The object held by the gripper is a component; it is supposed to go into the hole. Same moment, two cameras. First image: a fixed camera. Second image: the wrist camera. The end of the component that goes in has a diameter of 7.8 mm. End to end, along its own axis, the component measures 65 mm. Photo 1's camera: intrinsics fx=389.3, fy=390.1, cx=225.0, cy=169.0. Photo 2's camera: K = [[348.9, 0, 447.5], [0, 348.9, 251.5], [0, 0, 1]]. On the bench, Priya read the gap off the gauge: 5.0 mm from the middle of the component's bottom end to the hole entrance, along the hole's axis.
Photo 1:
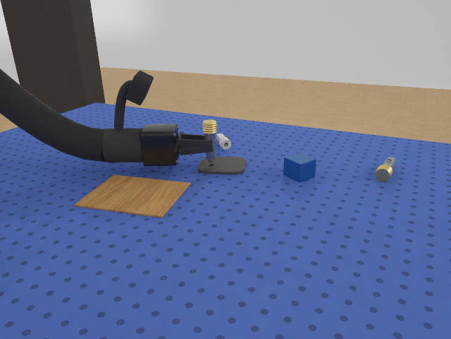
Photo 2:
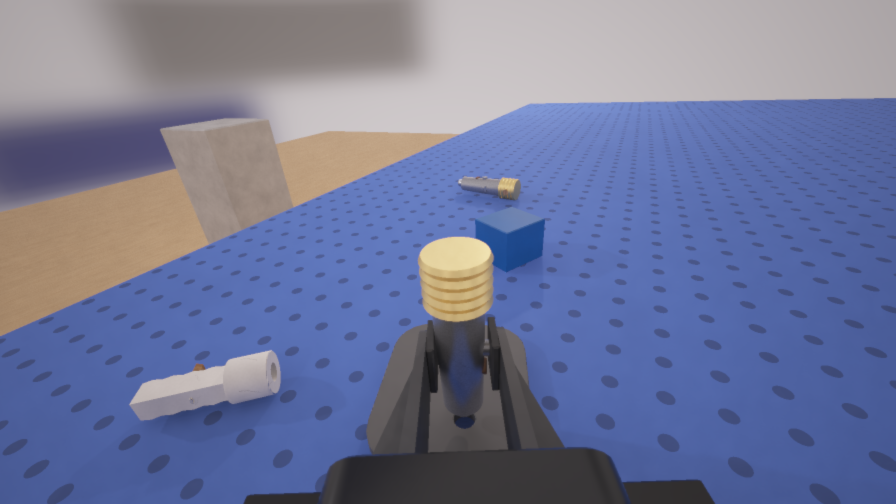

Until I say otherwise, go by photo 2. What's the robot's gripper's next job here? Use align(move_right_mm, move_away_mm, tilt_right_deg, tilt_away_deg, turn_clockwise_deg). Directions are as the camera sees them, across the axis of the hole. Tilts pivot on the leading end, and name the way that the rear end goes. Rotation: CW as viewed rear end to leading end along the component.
align(0.0, 0.0, 0, 0, 0)
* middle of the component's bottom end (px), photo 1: (211, 161)
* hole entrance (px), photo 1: (211, 164)
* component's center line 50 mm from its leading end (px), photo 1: (209, 130)
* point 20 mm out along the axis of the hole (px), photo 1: (210, 152)
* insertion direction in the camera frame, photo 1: [0.02, 0.92, 0.40]
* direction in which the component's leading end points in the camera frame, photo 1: [0.02, 0.92, 0.40]
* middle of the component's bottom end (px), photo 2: (463, 409)
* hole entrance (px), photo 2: (464, 418)
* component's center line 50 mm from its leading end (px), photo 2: (457, 296)
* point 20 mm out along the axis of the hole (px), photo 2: (462, 379)
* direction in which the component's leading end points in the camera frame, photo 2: [0.06, 0.88, 0.47]
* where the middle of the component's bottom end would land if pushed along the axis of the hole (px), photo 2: (464, 418)
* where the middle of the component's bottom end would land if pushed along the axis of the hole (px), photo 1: (211, 164)
